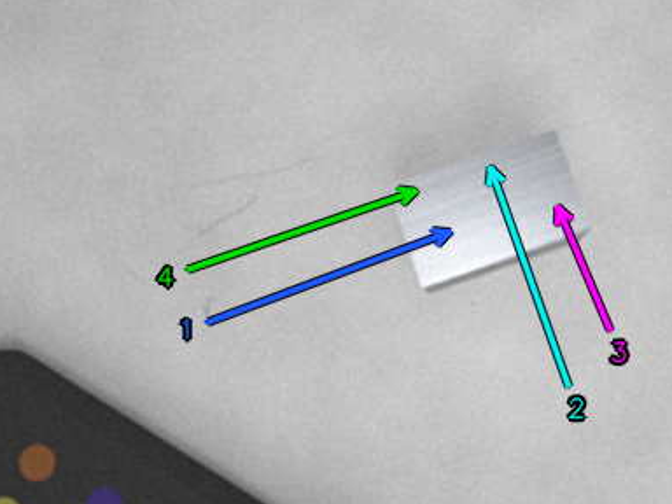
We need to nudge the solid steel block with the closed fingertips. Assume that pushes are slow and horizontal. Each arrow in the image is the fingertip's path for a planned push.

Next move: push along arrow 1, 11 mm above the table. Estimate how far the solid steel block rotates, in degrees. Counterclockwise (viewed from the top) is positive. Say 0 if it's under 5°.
0
